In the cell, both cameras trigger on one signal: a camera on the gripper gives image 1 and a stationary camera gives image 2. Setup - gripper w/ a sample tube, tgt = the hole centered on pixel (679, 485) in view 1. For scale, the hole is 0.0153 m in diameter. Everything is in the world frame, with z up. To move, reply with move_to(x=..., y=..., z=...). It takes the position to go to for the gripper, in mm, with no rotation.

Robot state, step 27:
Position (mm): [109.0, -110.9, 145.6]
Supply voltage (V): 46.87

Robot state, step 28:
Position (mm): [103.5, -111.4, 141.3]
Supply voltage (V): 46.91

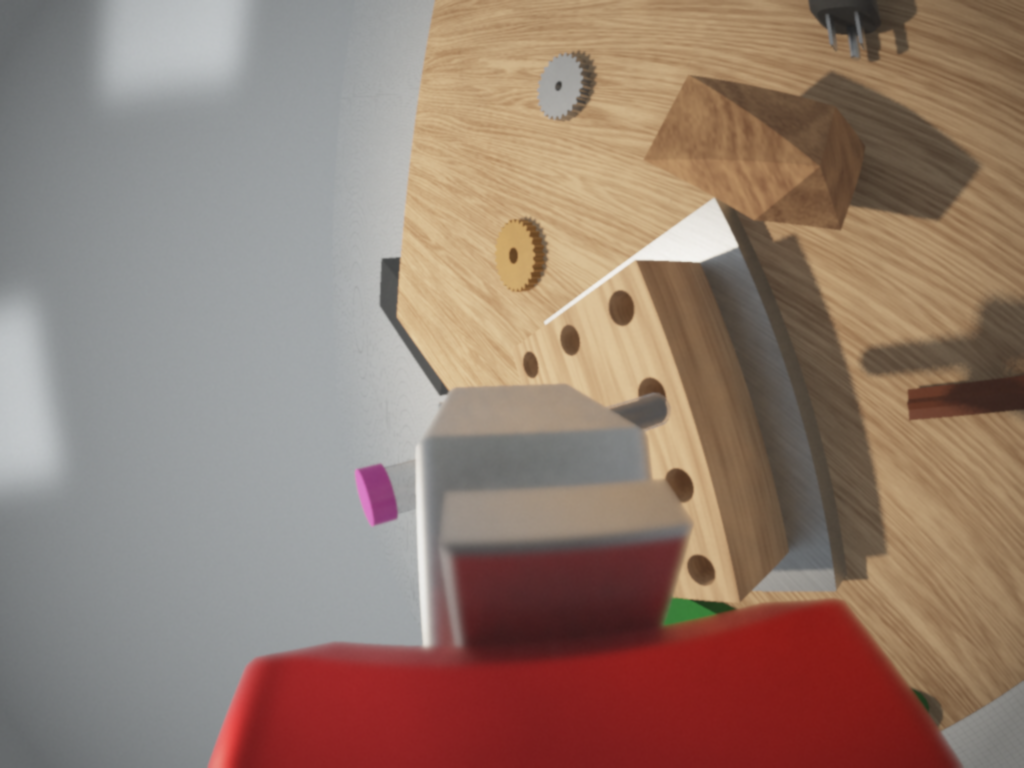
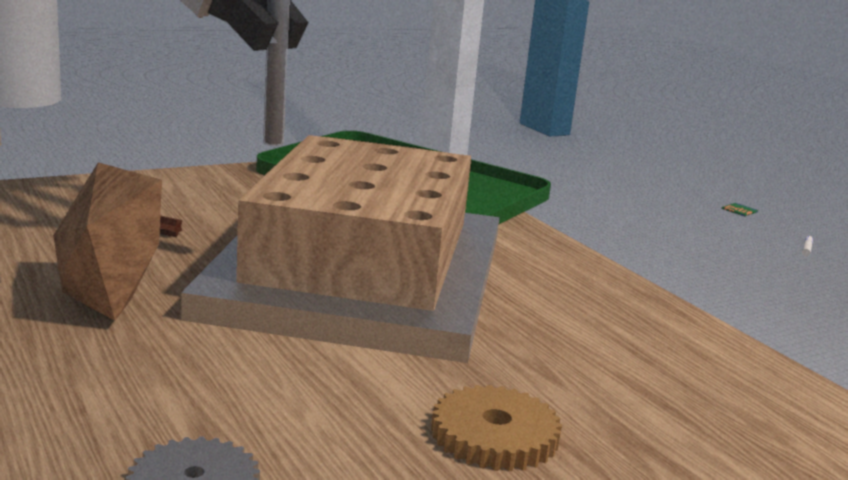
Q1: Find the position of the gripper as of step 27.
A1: [109.0, -110.9, 145.6]

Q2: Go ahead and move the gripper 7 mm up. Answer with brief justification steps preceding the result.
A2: Now at [103.5, -111.4, 141.3]
Move by [0.0, 0.0, 7.0]
x: 103.5 + 0.0 = 103.5
y: -111.4 + 0.0 = -111.4
z: 141.3 + 7.0 = 148.3
So: move_to(x=103.5, y=-111.4, z=148.3)

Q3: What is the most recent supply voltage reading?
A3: 46.91 V

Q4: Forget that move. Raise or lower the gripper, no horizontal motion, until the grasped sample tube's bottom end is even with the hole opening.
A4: move_to(x=103.5, y=-111.4, z=125.3)
